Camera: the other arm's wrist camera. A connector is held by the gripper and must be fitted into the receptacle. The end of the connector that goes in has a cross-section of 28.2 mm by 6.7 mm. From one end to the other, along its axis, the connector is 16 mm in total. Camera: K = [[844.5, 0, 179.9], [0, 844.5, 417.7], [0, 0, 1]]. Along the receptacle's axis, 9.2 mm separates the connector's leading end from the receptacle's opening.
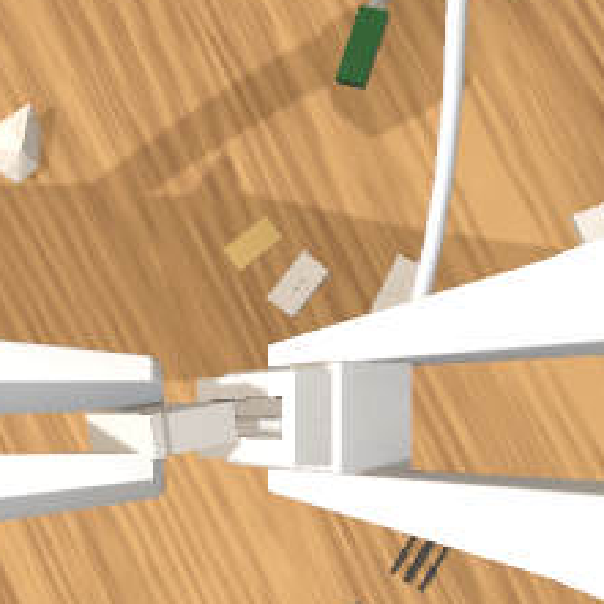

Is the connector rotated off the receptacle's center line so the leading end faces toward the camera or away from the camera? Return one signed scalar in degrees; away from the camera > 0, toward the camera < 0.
1

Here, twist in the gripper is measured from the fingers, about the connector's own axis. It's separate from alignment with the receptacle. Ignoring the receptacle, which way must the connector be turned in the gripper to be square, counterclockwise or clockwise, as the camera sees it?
It must be turned counterclockwise in the gripper.

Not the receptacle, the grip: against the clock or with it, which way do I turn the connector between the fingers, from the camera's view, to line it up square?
against

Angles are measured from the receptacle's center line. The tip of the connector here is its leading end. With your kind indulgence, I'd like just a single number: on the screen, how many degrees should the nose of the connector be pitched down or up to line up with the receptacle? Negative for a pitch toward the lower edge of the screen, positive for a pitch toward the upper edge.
-9°

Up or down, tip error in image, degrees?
Up 9°
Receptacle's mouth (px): x=240, y=418
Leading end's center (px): x=199, y=420
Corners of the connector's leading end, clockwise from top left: x=163, y=402, x=234, y=401, x=240, y=440, x=168, y=436
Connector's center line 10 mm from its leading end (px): x=149, y=429
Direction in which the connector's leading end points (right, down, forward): [0.89, -0.16, 0.43]
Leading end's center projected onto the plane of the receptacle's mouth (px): x=243, y=420
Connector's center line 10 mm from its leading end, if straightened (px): x=148, y=420
